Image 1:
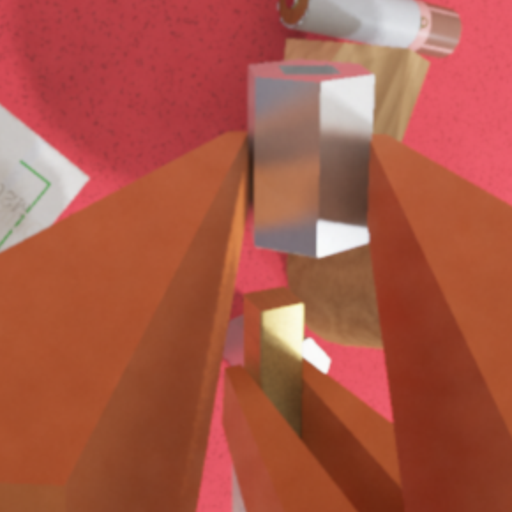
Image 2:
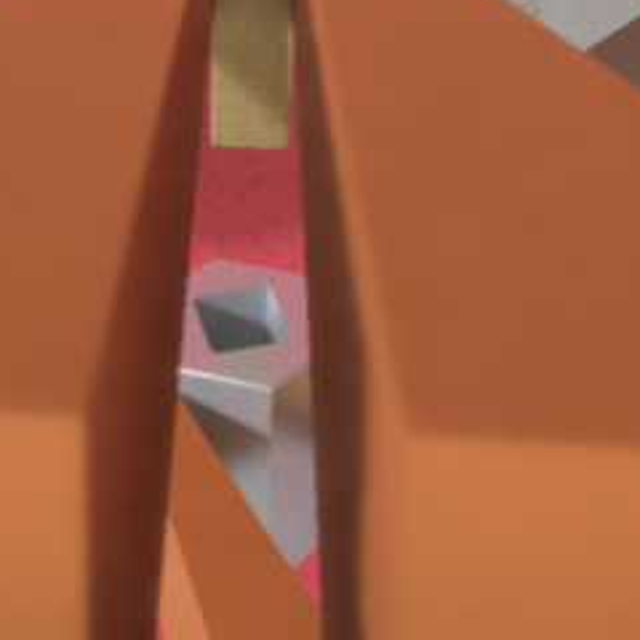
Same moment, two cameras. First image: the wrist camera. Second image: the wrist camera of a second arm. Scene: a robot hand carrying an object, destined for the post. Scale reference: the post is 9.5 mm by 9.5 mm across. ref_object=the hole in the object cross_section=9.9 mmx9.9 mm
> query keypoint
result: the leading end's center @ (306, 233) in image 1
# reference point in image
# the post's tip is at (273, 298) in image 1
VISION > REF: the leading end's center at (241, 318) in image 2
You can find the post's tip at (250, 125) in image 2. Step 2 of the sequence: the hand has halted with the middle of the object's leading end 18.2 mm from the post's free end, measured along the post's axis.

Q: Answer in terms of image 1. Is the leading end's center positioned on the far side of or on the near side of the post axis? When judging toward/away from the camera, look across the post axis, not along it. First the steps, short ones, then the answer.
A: Image 1: leading end at (306, 233), post at (273, 298)
Image 2: leading end at (241, 318), post at (250, 125)
Let g be the gap along the axis, d the offset away from image 1's camera, and s the offset to the right in image 1
s ≈ 6.2 mm
In image 1 it looks 11.6 mm out along the axis: 0.91 g + 0.42 d - 0.01 s = 11.6
In image 2 it looks 22.4 mm out along the axis: 0.84 g - 0.49 d + 0.24 s = 22.4
Solving: g = 18.2 mm, d = -11.6 mm
So: near side
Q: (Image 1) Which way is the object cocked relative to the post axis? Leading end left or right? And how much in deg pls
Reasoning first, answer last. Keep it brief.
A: Leading end at (306, 233)
30 mm back along its center line: (309, 71)
If it were straight, that would be at (308, 71)
The difference has a component of 0.5 px right
At about 5.75 px/mm, that's 0.5 / 5.75 = 0.1 mm
Its back end leans asin(0.1 / 30) = 0° that way
So: 0°
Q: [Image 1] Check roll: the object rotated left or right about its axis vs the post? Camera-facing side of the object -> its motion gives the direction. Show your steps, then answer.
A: Across its leading end, its midline runs from (251, 235) to (360, 231)
Matched to the post, that would run from (255, 241) to (354, 226)
So it's rolled about 17° left
So: left
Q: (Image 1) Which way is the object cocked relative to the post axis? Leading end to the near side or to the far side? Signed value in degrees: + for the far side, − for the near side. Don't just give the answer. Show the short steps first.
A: If it were straight, the object would be seen about 70° from end-on
It's seen about 69° from end-on
Its back end leans 70 - 69 = 1° to the near side, so its leading end points to the far side
So: 1
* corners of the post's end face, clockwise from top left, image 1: (242, 293), (284, 285), (304, 303), (260, 312)
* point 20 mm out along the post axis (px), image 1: (273, 203)
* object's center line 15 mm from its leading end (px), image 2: (239, 418)
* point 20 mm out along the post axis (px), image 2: (247, 258)
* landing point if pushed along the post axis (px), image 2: (244, 189)
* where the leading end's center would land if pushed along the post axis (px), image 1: (305, 325)
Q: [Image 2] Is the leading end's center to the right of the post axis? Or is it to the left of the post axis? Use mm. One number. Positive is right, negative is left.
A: -0.6
